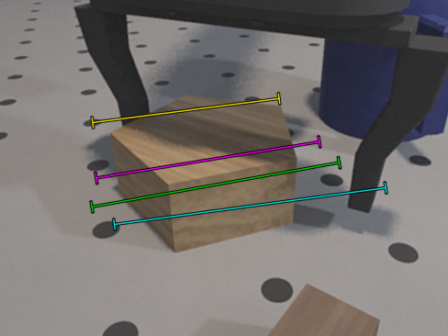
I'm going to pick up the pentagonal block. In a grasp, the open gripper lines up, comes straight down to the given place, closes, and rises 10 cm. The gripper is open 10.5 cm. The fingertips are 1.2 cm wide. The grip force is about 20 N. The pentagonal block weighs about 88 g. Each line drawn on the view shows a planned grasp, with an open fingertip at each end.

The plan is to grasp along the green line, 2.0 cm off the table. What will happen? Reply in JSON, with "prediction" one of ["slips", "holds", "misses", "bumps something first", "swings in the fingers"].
{"prediction": "holds"}
